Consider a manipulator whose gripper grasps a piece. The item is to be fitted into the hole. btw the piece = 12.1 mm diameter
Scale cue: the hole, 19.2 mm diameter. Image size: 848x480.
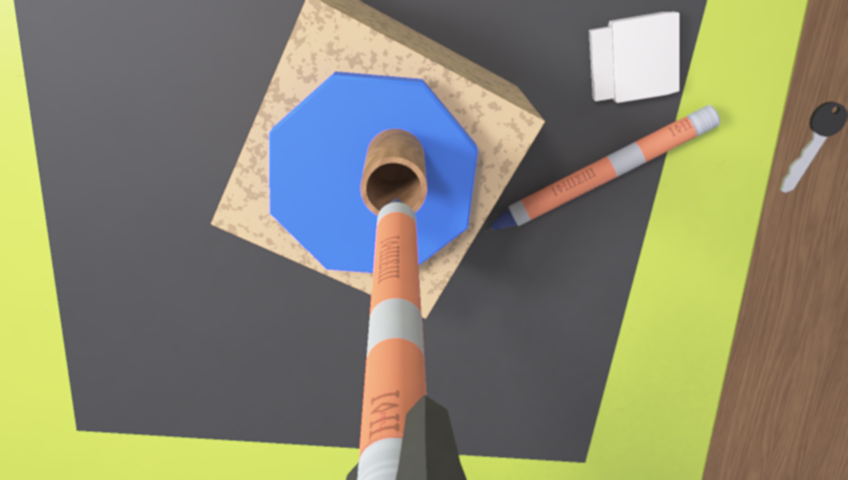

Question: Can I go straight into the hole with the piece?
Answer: Yes. It's lined up and straight, so slide it straight in.
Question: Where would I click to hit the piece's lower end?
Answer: x=397, y=199
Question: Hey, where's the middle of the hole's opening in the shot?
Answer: x=393, y=189
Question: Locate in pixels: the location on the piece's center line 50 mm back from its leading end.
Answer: x=396, y=268
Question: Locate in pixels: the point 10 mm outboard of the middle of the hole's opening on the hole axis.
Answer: x=393, y=199
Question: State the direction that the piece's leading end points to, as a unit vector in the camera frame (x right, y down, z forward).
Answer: [-0.03, -0.43, 0.90]
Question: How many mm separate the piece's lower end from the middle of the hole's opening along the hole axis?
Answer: 6.7 mm
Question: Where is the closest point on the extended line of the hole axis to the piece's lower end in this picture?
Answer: x=393, y=195
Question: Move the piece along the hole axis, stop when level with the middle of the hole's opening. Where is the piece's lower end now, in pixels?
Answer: x=397, y=192
